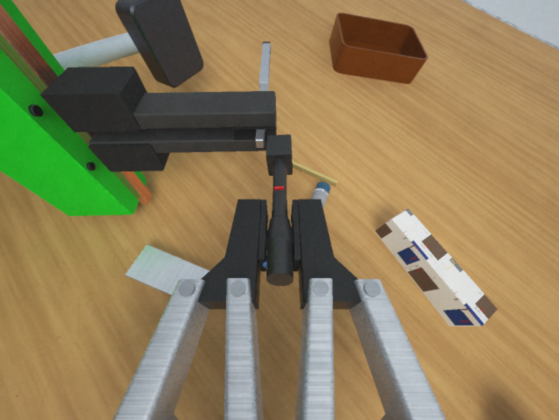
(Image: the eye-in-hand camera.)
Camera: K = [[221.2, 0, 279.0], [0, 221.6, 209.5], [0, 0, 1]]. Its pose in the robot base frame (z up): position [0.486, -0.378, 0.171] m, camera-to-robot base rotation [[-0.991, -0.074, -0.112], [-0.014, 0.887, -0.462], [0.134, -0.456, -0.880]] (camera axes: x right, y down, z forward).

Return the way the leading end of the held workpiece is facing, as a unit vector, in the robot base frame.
[0.00, -0.99, -0.10]

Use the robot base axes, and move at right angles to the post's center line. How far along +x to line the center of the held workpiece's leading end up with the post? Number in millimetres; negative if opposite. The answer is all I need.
10.0

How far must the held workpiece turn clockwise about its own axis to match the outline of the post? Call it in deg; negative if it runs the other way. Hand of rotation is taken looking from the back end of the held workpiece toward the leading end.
4

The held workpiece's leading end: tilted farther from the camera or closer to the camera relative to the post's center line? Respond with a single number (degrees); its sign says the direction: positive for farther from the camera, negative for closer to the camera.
0

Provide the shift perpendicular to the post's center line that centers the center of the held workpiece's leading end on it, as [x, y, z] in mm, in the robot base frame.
[10.0, 0.1, -0.7]

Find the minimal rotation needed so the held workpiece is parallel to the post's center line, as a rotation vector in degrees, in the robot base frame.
[0, 0, 0]

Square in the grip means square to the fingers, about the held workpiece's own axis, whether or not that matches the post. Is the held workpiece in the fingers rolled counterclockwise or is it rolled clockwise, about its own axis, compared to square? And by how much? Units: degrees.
counterclockwise, 4°

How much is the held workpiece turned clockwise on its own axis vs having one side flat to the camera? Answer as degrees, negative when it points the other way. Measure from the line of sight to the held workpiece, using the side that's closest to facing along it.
-4
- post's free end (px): (259, 144)
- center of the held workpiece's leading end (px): (279, 145)
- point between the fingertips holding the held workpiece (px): (279, 208)
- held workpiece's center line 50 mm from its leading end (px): (279, 235)
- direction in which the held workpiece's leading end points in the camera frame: [0.00, -0.84, 0.55]
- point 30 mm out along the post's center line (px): (256, 192)
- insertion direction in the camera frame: [0.00, -0.84, 0.55]

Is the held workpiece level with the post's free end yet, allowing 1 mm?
yes
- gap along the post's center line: 0.2 mm
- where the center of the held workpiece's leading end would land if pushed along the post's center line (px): (279, 145)
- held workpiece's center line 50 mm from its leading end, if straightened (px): (279, 235)
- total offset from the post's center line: 10.0 mm
